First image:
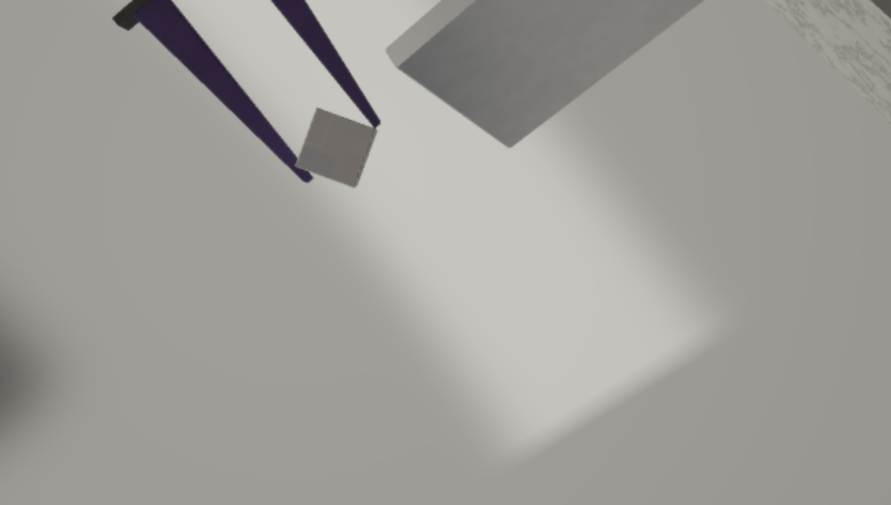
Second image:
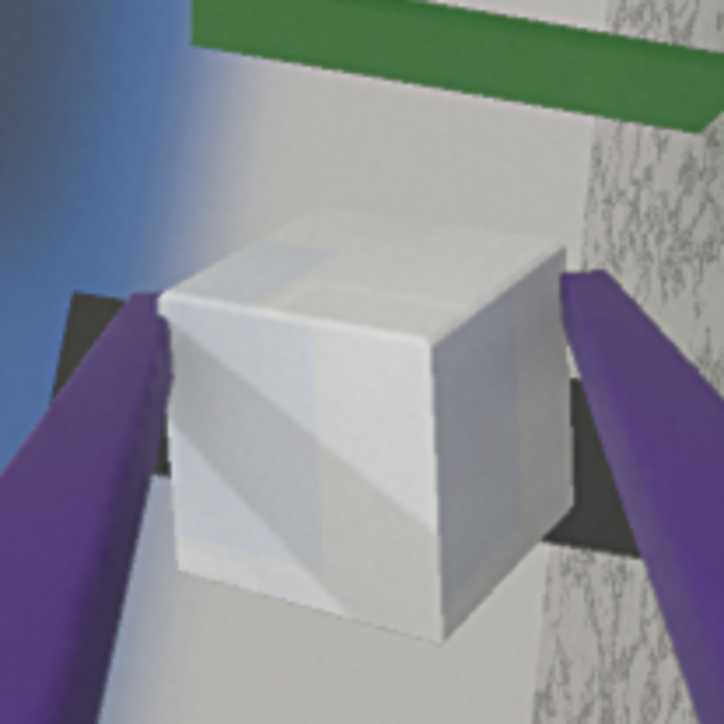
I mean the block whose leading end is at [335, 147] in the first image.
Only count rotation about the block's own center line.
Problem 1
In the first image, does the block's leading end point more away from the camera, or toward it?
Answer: toward

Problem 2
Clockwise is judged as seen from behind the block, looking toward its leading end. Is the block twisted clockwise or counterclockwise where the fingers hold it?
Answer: clockwise

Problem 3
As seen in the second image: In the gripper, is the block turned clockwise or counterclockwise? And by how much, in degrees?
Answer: clockwise, 31 deg

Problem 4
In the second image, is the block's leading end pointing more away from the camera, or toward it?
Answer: away

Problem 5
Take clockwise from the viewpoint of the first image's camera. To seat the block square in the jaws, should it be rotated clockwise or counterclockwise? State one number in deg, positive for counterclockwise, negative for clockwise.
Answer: -31
